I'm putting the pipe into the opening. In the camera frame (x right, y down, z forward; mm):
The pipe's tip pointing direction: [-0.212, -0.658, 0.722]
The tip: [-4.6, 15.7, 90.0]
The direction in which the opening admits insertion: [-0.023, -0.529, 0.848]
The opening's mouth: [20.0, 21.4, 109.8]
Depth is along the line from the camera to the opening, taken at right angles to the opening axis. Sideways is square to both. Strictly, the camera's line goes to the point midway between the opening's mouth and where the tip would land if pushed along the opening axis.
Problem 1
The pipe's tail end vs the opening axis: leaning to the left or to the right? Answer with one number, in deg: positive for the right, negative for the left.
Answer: 9
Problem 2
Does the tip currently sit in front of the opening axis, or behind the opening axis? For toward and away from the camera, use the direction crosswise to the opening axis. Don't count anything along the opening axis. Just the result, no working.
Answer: In front
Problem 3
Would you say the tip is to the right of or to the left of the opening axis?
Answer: Left
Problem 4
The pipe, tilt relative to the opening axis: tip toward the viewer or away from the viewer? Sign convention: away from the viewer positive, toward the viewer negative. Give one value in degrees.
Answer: -12
